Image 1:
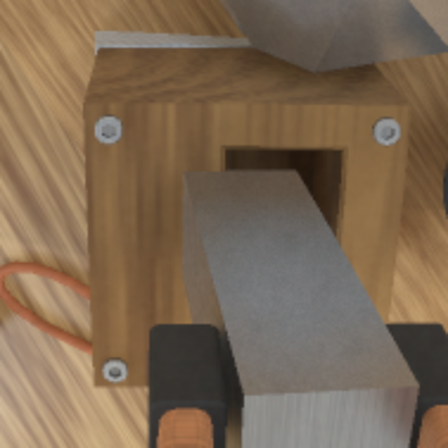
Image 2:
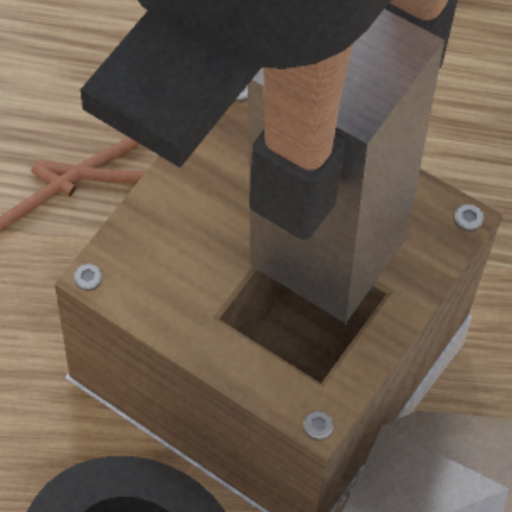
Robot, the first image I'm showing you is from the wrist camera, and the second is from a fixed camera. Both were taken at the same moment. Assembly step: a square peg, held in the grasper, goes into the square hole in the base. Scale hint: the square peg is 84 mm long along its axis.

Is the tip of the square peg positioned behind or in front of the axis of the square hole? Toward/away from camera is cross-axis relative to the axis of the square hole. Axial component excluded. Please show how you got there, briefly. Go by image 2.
Image 2: tip at [328, 251], square hole at [302, 304]
Image 1: tip at [238, 223], square hole at [282, 206]
Let g be the gap along the axis, d the offset away from image 2's camera, and s the offset to the right in image 2
s ≈ 3.8 mm
In image 2 it looks 12.2 mm out along the axis: 0.43 g + 0.9 d - 0.01 s = 12.2
In image 1 it looks -10.3 mm across the axis (right is positive): -0.99 d - 0.11 s = -10.3
Solving: g = 7.6 mm, d = 10.0 mm
So: behind

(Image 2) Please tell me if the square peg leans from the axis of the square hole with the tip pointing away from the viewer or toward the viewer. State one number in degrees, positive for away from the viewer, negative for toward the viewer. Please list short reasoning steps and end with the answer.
Tip at [328, 251]
50 mm back along its center line: [337, 147]
If it were straight, that would be at [346, 134]
The difference has a component of 14.6 px toward the viewer
At about 4.45 px/mm, that's 14.6 / 4.45 = 3.3 mm
Its rear end leans asin(3.3 / 50) = 4° that way, so its tip points away from the viewer
So: 4

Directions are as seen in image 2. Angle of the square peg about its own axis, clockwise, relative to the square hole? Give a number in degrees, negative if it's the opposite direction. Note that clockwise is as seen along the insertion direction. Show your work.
Across its tip, its midline runs from [281, 223] to [376, 280]
Matched to the square hole, that would run from [281, 223] to [376, 280]
So it's rolled about 0°
So: 0

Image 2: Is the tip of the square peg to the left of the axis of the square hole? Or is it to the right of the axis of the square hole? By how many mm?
3.8 mm right

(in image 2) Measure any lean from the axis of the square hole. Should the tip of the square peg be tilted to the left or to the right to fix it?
The tip should be tilted to the left.
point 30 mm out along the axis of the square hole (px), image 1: [300, 264]
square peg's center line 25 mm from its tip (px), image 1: [257, 274]
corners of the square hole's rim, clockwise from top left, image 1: [225, 150], [344, 151], [335, 259], [222, 259]
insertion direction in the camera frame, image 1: [0.00, -0.44, 0.90]
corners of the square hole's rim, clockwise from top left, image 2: [285, 230], [387, 291], [321, 381], [218, 317]
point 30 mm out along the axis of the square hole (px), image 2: [311, 242]
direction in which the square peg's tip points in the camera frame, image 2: [0.18, 0.43, 0.88]
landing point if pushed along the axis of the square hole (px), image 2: [325, 267]
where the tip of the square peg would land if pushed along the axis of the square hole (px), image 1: [235, 209]

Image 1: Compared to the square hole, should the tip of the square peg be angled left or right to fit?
Right.

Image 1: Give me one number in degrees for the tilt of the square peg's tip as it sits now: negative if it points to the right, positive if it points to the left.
+4°
